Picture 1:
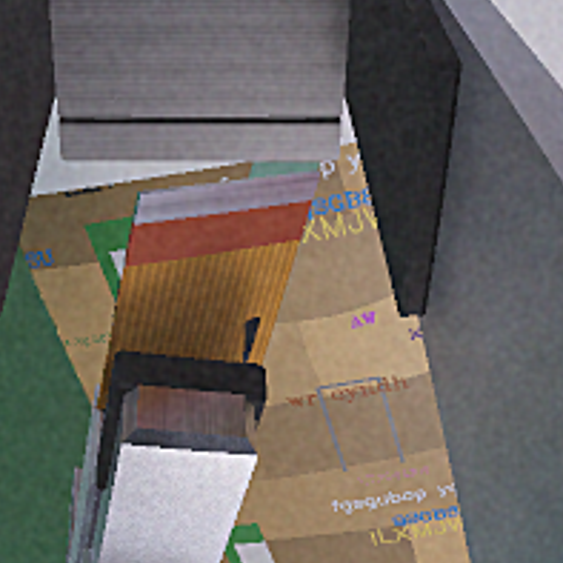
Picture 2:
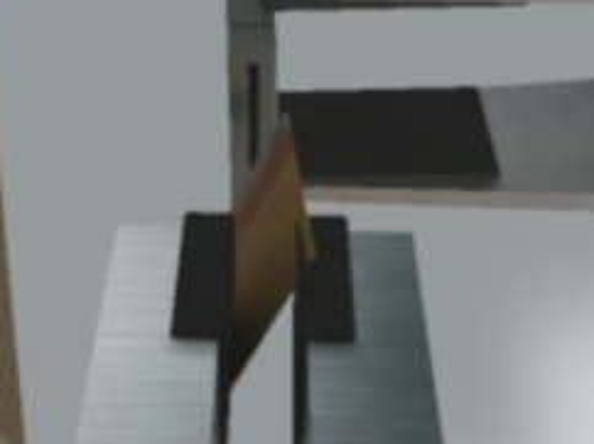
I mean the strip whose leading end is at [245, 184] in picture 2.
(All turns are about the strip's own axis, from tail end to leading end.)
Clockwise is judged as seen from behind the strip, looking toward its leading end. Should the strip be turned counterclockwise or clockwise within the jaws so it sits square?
counterclockwise
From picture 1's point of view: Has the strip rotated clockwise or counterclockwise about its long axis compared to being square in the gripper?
counterclockwise
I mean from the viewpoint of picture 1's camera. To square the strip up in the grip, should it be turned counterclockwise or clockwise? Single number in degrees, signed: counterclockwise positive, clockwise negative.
-26
